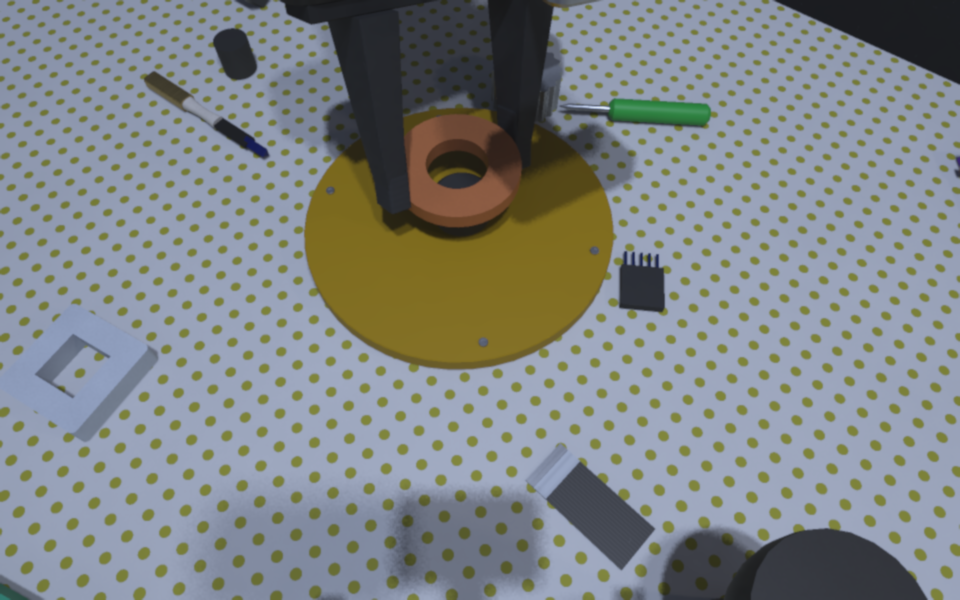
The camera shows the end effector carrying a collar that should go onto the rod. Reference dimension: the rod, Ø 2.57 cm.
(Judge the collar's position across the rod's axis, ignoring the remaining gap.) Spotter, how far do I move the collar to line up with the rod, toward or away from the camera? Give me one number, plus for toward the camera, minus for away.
+8.9 mm
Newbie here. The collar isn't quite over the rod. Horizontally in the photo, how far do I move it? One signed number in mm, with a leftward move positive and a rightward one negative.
-1.5 mm
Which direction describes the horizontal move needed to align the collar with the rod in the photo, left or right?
Right
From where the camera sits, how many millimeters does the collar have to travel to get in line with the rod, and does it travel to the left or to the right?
1.5 mm, to the right
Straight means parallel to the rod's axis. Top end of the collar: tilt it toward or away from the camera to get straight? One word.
away
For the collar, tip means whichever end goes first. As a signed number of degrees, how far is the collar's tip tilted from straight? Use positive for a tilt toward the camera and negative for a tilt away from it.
-1.6°
